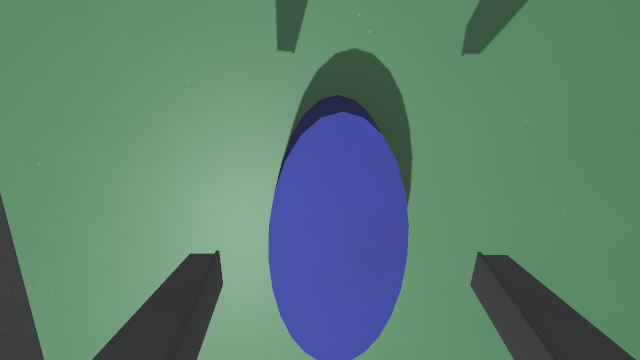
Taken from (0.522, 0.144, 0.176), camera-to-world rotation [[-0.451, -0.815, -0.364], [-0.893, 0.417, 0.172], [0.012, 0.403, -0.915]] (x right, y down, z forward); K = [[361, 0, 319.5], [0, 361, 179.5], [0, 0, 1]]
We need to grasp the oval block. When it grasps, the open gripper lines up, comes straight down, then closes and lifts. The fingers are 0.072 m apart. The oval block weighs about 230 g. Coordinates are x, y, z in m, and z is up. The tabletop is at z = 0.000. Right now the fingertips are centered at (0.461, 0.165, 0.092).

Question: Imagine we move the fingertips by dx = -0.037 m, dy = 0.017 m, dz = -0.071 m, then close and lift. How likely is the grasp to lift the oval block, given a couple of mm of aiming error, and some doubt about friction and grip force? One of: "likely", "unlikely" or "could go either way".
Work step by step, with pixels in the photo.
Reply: Open fingertips: (265, 246) and (406, 246)
Their height above the table: 0.021 m
Way in: clear.
The fingers overlap it by 0.014 m from their tips.
Width at the pads: 0.065 m
Once gripped, the pads press on it head-on.
Weight: about 230 g
Center of mass: (335, 238), 0.003 m horizontally from the middle of where it's gripped
The pads can hold that.
Answer: likely

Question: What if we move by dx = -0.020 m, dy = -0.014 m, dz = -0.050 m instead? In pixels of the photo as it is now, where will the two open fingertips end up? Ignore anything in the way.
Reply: (304, 216) and (472, 217)

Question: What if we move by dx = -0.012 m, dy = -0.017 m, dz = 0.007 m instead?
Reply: (292, 292) and (555, 293)
